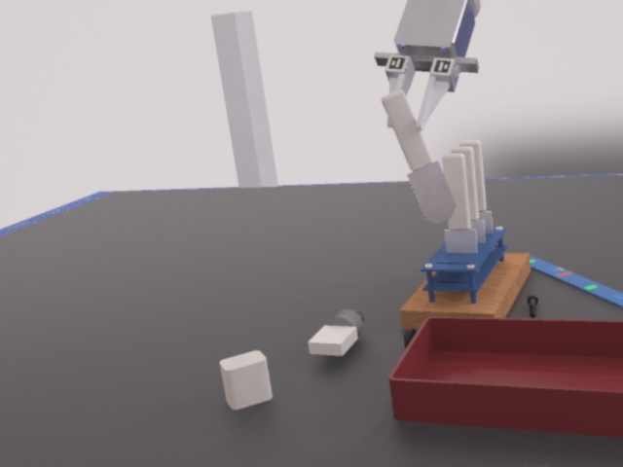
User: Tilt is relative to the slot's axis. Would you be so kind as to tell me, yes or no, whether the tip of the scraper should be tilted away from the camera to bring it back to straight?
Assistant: No

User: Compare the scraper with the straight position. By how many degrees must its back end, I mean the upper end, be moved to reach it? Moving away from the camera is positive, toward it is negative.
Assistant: +10°

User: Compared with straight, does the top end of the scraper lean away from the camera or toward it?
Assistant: toward

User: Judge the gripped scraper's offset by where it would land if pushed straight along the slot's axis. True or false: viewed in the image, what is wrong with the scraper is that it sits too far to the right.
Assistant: False

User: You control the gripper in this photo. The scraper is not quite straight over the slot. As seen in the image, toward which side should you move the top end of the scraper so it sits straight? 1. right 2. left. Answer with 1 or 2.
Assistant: 1

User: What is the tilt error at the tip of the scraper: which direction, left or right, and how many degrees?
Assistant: Right, 15°

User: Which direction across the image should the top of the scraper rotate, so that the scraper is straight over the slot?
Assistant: Right

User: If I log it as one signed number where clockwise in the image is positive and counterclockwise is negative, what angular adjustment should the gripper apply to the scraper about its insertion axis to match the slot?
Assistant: 31°

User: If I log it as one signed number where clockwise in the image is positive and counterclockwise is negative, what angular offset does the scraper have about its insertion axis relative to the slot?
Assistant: -31°

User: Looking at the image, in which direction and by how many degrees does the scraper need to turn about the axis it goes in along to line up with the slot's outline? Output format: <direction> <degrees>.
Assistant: clockwise 31
